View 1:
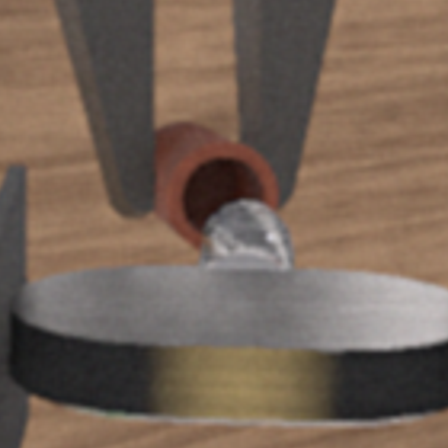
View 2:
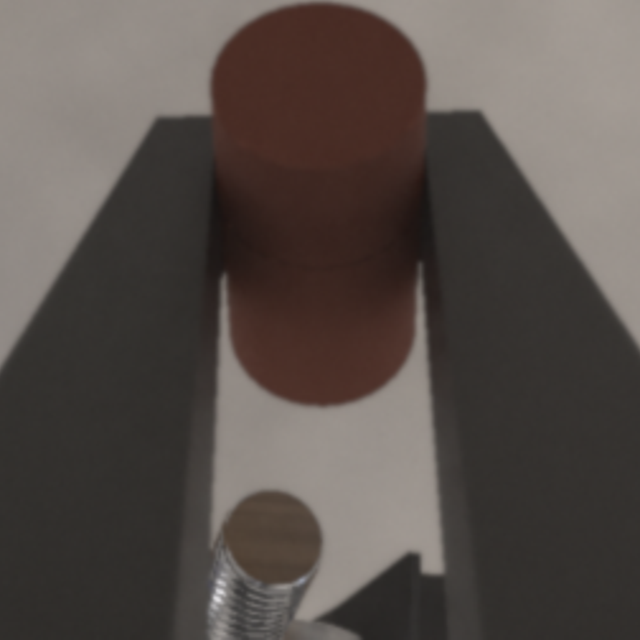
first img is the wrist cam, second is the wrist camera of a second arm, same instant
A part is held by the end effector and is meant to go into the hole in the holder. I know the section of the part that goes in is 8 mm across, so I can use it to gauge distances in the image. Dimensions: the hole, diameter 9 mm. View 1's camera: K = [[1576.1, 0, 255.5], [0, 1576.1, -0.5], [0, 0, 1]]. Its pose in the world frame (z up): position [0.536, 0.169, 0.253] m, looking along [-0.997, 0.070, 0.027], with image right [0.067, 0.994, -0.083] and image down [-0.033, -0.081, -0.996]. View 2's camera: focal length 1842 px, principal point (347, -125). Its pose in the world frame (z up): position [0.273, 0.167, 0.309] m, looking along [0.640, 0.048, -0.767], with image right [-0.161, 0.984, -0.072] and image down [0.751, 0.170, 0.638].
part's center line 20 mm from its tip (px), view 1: (245, 301)

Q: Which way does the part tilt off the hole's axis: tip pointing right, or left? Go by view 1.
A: right
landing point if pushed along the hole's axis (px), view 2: (262, 325)

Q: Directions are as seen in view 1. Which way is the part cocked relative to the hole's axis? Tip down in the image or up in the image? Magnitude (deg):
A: 2° up

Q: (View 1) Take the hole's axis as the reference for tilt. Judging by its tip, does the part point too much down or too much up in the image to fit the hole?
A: up

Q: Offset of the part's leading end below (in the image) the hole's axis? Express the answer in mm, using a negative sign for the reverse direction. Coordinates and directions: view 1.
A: 0
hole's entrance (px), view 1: (223, 199)
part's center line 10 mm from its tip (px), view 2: (248, 593)
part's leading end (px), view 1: (247, 245)
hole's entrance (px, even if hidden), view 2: (322, 326)
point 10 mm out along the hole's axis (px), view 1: (244, 213)
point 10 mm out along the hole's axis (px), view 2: (324, 409)
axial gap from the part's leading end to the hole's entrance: 28 mm
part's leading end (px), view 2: (274, 537)
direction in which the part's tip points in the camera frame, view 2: [0.23, -0.69, -0.69]
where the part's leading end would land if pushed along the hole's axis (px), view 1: (187, 200)

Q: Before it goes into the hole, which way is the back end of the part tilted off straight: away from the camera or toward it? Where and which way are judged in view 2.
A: The back end is tilted 3° away from the camera.

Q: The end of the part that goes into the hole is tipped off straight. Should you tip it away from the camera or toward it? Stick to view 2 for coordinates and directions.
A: away
